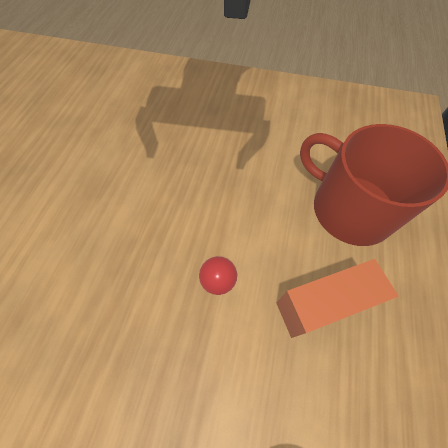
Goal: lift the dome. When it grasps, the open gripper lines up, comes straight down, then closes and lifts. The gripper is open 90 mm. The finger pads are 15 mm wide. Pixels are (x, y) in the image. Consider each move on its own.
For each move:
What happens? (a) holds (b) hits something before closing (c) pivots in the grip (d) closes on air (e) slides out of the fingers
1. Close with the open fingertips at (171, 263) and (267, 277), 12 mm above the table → e
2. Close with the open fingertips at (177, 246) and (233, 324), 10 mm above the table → e
